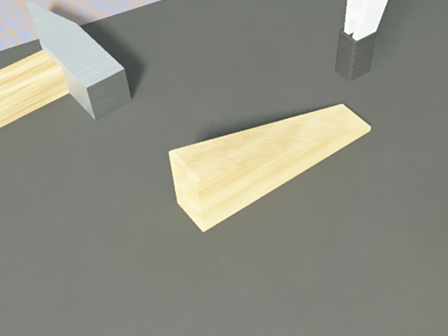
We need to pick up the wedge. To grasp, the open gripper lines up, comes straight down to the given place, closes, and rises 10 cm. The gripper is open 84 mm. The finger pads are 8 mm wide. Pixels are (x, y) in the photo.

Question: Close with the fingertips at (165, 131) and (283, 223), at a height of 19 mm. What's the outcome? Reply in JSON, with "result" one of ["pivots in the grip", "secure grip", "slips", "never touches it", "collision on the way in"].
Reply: {"result": "secure grip"}
